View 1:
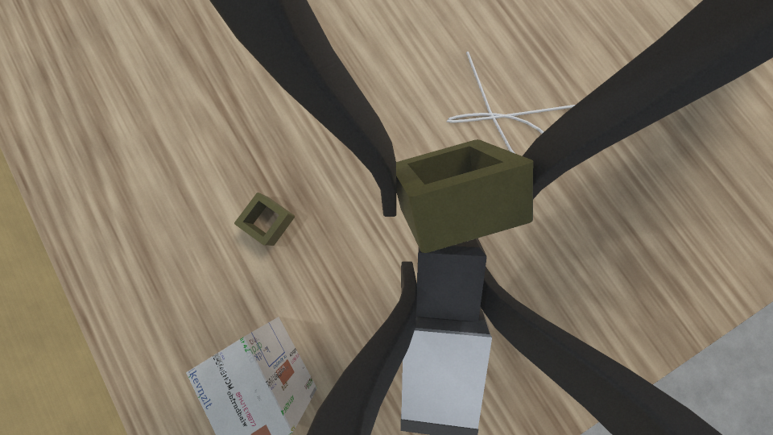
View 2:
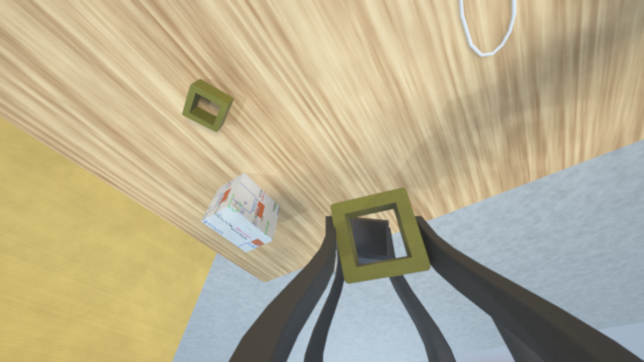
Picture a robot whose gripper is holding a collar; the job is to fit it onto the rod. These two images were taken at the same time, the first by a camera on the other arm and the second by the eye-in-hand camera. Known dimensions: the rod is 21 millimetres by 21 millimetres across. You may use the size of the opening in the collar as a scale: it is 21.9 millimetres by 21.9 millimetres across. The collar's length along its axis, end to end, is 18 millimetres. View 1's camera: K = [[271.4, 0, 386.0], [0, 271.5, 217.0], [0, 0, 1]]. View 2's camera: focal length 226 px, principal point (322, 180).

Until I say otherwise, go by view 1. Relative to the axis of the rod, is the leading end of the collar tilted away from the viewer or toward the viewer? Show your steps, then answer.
Leading end at (456, 213)
10 mm back along its center line: (453, 186)
If it were straight, that would be at (459, 183)
The difference has a component of 1.3 px toward the viewer
At about 0.64 px/mm, that's 1.3 / 0.64 = 2.0 mm
Its back end leans asin(2.0 / 10) = 12° that way, so its leading end points away from the viewer
Final answer: away
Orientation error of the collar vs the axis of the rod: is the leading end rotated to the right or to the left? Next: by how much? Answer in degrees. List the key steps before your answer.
Leading end at (456, 213)
10 mm back along its center line: (453, 186)
If it were straight, that would be at (459, 183)
The difference has a component of 6.2 px to the left
At about 3.26 px/mm, that's 6.2 / 3.26 = 1.9 mm
Its back end leans asin(1.9 / 10) = 11° that way, so its leading end points to the right
Final answer: 11 degrees right
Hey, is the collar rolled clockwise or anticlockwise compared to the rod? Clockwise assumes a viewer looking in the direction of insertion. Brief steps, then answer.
Across its leading end, its midline runs from (409, 227) to (504, 200)
Matched to the rod, that would run from (408, 221) to (509, 205)
So it's rolled about 15° anticlockwise
Final answer: anticlockwise
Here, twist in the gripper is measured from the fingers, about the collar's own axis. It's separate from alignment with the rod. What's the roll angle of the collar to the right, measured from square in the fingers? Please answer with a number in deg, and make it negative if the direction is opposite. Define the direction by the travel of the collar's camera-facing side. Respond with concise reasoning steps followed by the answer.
Across its leading end, its midline runs from (409, 227) to (504, 200)
Square in the fingers, that would run from (408, 223) to (508, 203)
So it's rolled about 11° to the right
Final answer: +11
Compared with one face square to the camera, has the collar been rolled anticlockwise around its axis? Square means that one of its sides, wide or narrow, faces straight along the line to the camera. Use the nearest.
yes
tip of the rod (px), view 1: (449, 235)
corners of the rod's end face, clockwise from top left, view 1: (424, 226), (470, 228), (479, 247), (424, 244)
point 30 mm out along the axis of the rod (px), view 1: (456, 146)
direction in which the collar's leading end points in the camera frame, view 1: [0.24, 0.86, 0.45]
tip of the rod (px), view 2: (369, 236)
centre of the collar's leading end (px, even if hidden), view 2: (376, 236)
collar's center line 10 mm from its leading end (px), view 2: (376, 235)
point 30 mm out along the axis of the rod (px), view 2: (383, 220)
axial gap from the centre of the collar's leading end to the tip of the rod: 8.5 mm
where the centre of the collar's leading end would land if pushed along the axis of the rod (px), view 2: (373, 240)
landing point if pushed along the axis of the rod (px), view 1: (454, 237)
